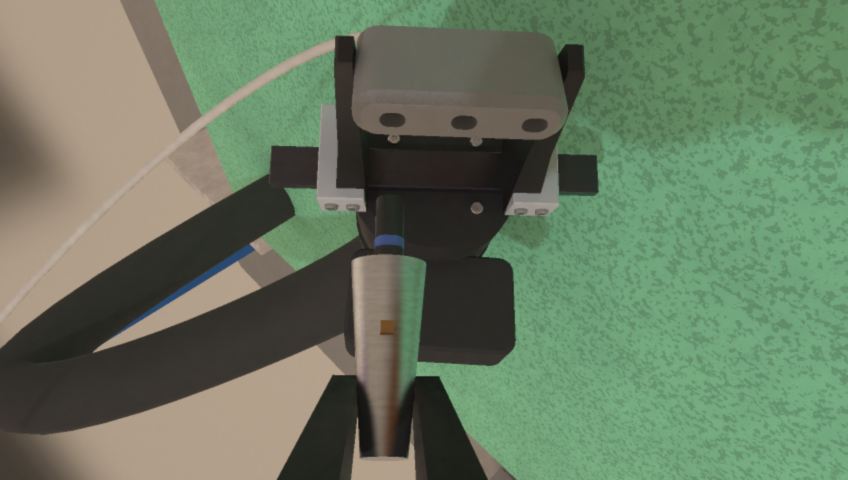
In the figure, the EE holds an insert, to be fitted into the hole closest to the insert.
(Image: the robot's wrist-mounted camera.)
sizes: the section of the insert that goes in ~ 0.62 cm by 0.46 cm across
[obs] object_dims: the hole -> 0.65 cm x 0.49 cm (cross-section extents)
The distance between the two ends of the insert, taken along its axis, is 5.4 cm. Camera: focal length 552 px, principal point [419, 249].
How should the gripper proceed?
It's lined up and straight, so guide it straight in.
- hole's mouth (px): [392, 120]
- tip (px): [390, 200]
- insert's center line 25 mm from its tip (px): [387, 302]
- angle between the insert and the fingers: 46°
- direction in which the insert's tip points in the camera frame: [-0.01, -0.86, 0.51]
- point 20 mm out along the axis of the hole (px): [390, 185]
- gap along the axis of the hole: 24.2 mm
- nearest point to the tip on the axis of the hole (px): [390, 200]
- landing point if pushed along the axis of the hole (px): [392, 120]
